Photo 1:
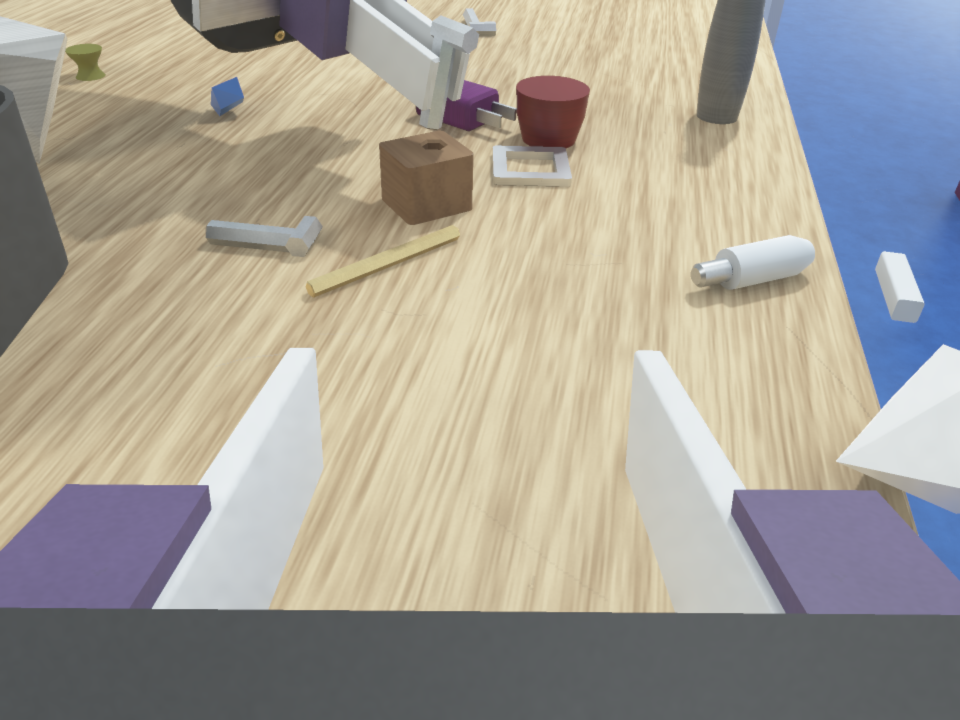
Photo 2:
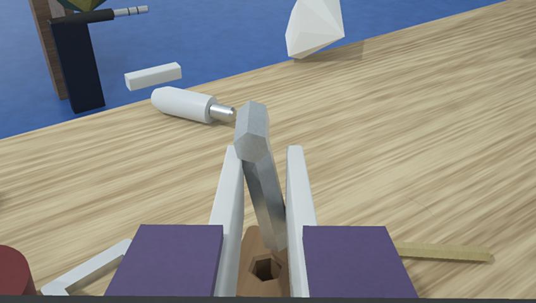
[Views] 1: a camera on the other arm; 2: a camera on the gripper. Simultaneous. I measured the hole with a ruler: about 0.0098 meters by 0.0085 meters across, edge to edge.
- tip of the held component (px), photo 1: (430, 126)
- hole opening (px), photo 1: (433, 144)
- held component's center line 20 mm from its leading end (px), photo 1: (438, 76)
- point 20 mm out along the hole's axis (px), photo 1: (432, 97)
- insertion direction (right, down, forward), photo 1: [-0.03, 0.79, 0.61]
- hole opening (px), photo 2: (267, 267)
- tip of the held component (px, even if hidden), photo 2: (278, 241)
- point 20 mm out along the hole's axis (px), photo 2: (267, 219)
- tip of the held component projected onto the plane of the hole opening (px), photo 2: (278, 262)
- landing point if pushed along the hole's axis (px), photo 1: (430, 148)
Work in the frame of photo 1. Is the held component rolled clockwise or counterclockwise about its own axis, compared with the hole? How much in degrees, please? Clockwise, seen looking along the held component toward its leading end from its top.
15 degrees counterclockwise
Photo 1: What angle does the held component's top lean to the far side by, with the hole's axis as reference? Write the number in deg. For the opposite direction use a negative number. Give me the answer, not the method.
6
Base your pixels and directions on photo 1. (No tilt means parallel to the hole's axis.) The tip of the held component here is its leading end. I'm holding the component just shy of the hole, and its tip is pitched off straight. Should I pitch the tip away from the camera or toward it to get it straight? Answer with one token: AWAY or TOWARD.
AWAY
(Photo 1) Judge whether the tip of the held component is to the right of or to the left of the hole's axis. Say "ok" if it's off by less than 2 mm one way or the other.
ok
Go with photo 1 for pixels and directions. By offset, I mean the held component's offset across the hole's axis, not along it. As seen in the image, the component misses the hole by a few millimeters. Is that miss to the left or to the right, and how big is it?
To the left, 1.3 mm
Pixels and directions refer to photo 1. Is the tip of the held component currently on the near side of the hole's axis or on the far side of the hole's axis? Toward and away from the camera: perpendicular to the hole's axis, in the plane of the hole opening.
near side
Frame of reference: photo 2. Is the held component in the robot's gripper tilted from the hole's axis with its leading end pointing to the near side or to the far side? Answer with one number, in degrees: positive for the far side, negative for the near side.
-3
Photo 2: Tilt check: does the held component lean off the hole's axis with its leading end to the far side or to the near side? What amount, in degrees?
3 degrees to the near side
